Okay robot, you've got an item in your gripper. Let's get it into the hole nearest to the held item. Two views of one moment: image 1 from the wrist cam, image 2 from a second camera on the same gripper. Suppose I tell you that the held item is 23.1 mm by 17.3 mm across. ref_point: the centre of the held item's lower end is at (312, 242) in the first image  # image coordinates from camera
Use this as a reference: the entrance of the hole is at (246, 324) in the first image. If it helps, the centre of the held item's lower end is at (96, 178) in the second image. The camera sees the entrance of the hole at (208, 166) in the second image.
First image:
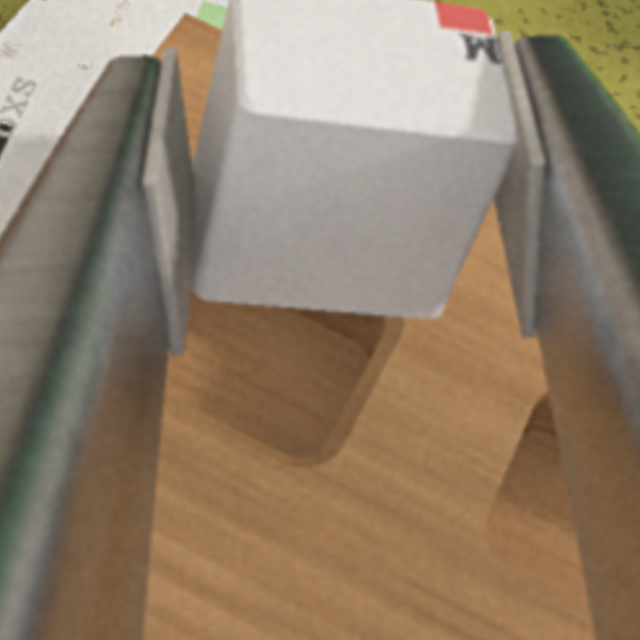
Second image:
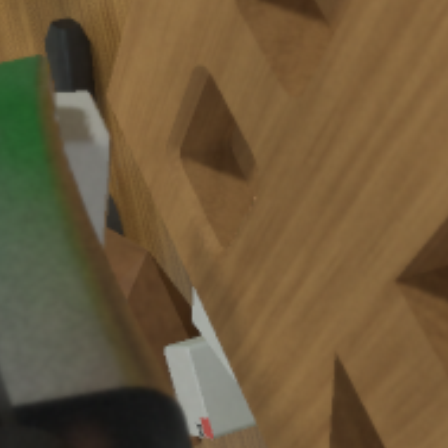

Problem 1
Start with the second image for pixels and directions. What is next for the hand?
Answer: Tilt the item's rear end 11° down in the image and 6° towards the camera, pivoting on its leading end. Twist it 29° clockwise, as seen from its rear end. Move the item 2 mm down in the image and 4 mm away from the camera. Then guide it straight in.
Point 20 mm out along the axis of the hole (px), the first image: (265, 224)
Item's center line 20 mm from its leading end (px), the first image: (365, 83)
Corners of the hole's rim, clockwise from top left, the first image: (185, 201), (397, 305), (315, 461), (86, 344)
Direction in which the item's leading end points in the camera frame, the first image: [-0.24, 0.70, 0.67]
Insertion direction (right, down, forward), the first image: [-0.16, 0.57, 0.81]
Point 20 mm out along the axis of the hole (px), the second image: (96, 194)
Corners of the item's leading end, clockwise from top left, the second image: (90, 92), (112, 140), (103, 265), (83, 211)
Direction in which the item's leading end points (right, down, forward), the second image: [0.99, -0.05, 0.14]
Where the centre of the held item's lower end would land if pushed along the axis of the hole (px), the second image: (215, 149)
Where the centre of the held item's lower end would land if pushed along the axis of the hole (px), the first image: (287, 342)
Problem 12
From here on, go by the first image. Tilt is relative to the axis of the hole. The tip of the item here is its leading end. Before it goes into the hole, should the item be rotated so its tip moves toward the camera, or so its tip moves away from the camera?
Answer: It should be rotated so its tip moves away from the camera.
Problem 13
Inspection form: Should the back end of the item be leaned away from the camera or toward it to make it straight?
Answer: The back end should be leaned 12° toward the camera.
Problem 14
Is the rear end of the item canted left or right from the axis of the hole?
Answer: Right
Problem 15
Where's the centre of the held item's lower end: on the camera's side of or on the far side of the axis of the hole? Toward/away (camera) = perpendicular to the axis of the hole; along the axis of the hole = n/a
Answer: Camera's side
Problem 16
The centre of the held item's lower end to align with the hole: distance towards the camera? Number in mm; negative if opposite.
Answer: -1
